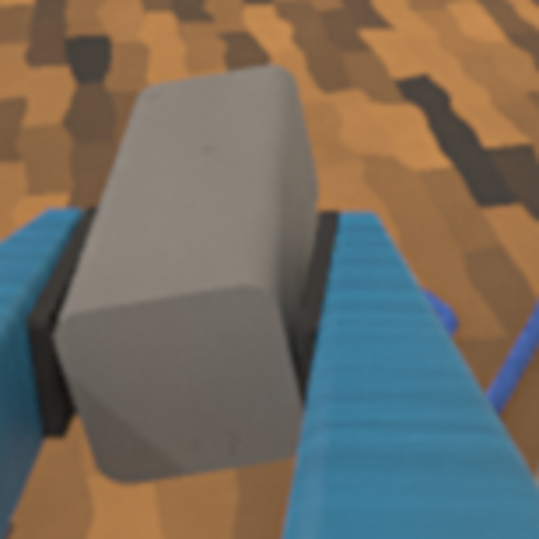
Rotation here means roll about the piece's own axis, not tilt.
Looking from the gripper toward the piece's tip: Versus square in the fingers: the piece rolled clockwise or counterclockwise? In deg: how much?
8° counterclockwise
